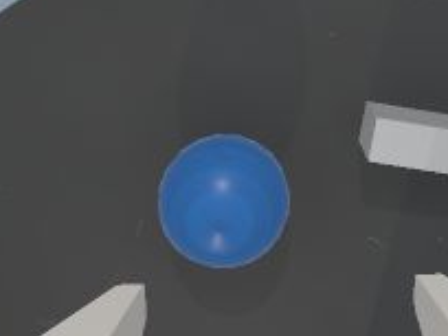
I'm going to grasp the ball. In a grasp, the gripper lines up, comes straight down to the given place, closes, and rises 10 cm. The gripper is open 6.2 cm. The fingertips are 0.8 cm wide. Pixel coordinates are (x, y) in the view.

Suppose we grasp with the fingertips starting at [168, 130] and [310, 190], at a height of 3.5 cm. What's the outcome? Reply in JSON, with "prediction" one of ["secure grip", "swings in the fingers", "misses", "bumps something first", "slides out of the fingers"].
{"prediction": "slides out of the fingers"}
